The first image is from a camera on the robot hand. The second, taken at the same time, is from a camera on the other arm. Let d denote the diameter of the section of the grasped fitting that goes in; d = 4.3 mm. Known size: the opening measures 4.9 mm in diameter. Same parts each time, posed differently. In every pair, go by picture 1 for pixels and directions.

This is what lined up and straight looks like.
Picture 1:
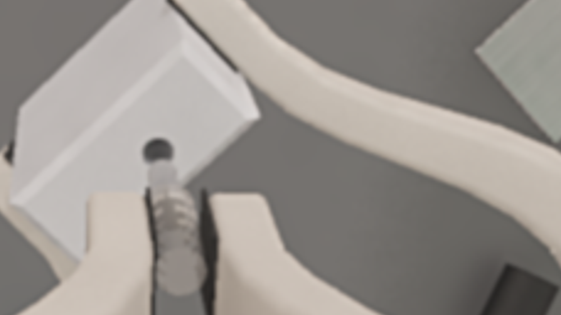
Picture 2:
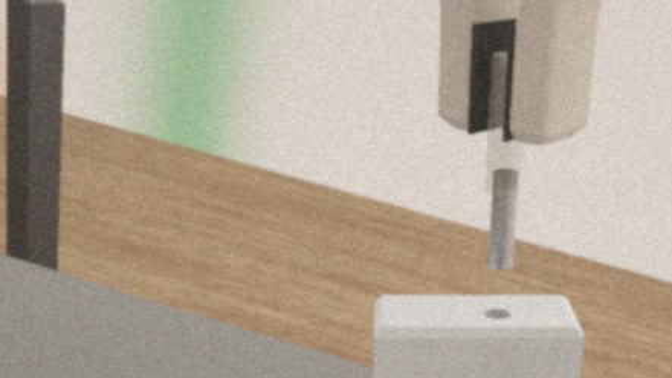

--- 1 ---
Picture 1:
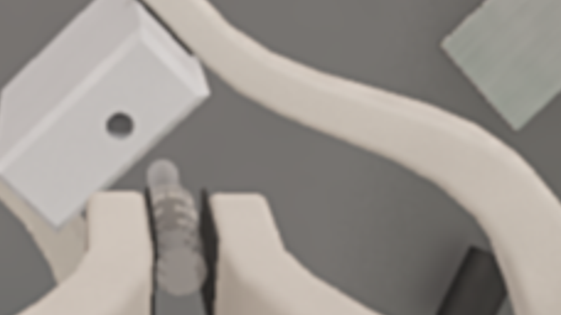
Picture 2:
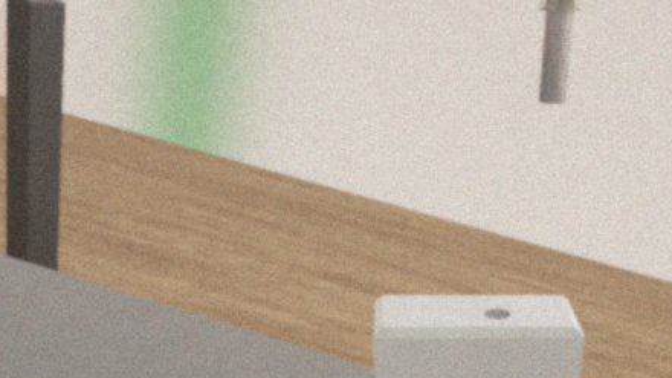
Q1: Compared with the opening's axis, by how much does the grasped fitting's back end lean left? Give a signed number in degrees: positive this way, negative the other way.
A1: 0
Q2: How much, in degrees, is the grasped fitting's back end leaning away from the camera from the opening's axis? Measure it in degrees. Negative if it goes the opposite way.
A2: 0
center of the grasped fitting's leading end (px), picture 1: (162,173)
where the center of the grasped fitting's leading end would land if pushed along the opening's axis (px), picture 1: (148,100)

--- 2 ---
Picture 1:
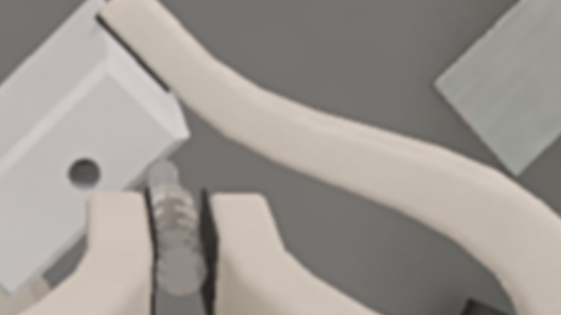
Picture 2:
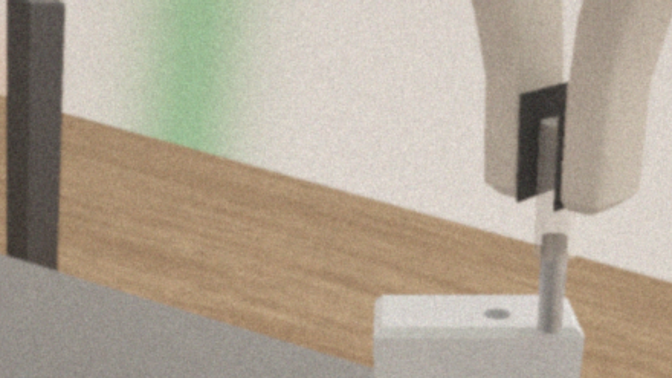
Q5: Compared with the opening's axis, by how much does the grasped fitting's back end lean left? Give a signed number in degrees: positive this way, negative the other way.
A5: 1
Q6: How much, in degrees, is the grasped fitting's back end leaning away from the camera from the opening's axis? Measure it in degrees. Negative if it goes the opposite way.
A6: 2
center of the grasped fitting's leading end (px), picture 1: (162,173)
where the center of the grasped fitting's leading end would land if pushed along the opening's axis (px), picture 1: (161,172)

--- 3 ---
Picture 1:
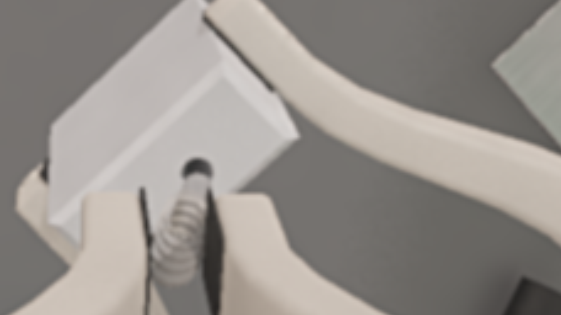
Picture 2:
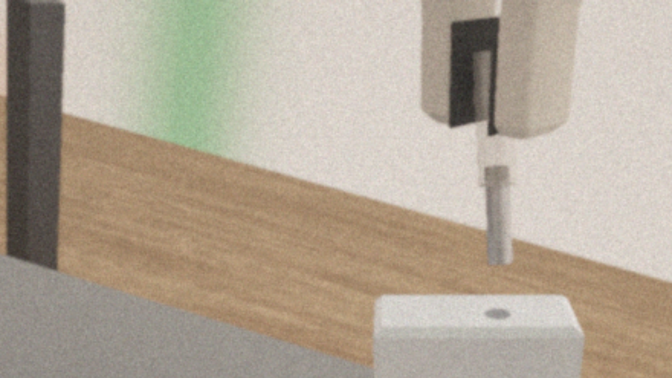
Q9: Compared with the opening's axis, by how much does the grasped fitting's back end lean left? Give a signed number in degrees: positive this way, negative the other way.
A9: 9
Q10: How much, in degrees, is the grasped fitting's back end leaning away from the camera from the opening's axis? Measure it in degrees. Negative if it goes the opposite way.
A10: -7
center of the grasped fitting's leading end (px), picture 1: (197,188)
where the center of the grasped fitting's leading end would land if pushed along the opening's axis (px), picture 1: (192,166)

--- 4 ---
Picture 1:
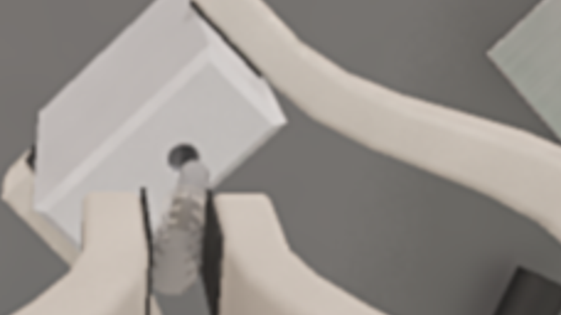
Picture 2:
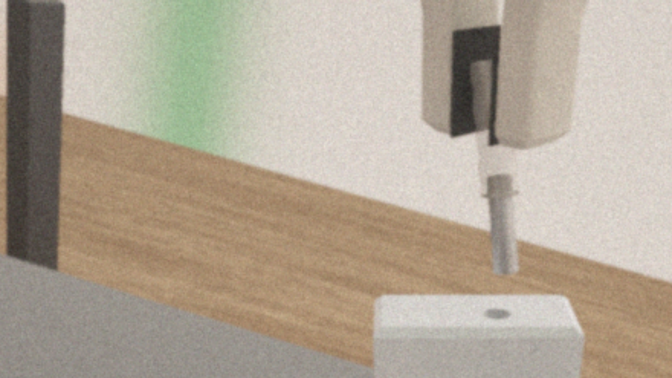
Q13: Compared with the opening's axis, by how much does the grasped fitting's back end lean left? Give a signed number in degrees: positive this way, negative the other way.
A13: 9
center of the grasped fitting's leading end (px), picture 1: (194,174)
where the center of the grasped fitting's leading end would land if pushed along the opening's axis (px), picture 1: (190,156)

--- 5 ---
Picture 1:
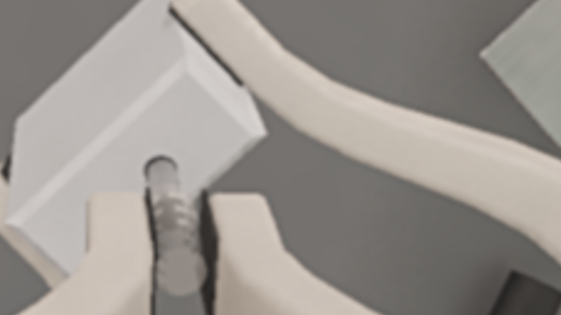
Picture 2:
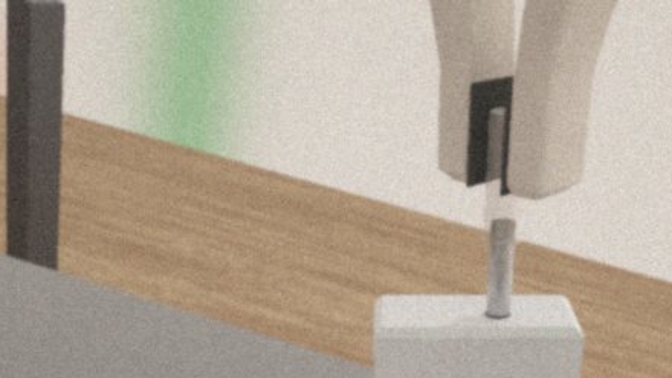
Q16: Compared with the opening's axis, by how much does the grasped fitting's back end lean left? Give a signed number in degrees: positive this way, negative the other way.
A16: 0
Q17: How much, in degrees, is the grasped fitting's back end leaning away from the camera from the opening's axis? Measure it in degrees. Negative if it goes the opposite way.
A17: 0
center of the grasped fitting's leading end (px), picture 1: (162,173)
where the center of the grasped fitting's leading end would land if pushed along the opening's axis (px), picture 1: (161,171)
